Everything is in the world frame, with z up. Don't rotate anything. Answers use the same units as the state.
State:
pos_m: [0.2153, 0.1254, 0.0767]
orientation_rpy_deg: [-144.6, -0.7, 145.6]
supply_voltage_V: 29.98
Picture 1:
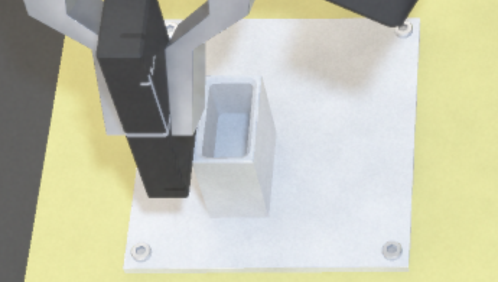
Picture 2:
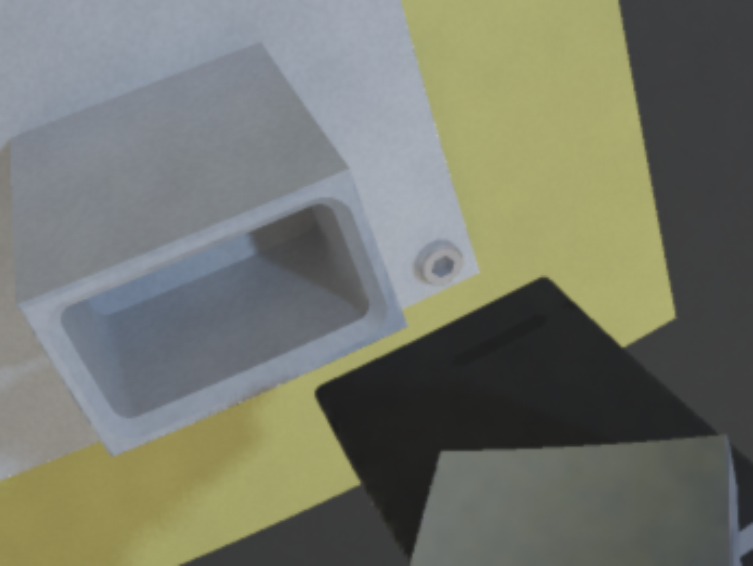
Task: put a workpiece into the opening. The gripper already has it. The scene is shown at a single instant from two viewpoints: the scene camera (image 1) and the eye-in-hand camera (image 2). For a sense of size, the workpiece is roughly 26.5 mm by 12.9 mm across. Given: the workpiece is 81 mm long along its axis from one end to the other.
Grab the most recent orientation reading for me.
[-144.6, -0.7, 145.6]

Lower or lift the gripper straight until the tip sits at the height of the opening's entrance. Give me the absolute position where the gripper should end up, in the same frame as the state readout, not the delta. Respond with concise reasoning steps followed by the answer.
Now at [0.2153, 0.1254, 0.0767]
Move by [0.0000, 0.0000, -0.0024]
x: 0.2153 + 0.0000 = 0.2153
y: 0.1254 + 0.0000 = 0.1254
z: 0.0767 - 0.0024 = 0.0743
=> [0.2153, 0.1254, 0.0743]

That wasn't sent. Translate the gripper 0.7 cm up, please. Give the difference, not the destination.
[0.0000, 0.0000, 0.0070]
